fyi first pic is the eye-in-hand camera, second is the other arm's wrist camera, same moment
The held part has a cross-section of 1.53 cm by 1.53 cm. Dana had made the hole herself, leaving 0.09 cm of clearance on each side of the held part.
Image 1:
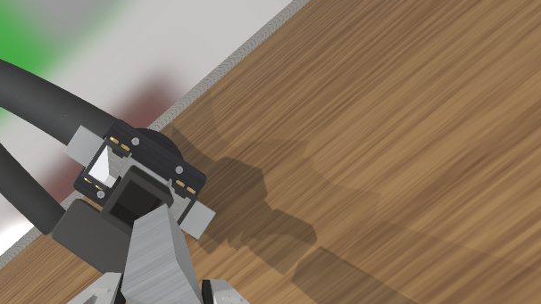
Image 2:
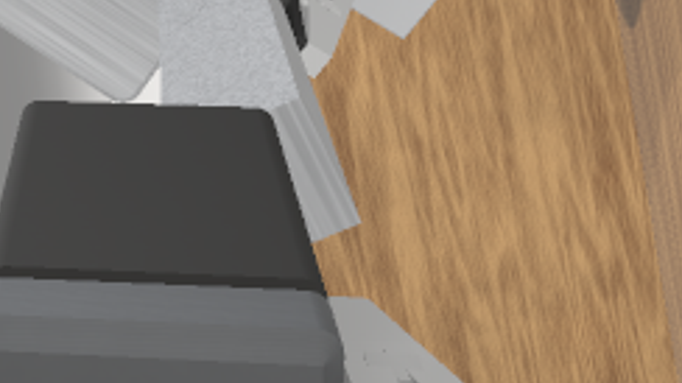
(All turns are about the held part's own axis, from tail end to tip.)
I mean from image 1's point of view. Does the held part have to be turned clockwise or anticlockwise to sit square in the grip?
clockwise

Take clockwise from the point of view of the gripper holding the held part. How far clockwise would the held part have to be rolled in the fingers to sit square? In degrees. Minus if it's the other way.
32
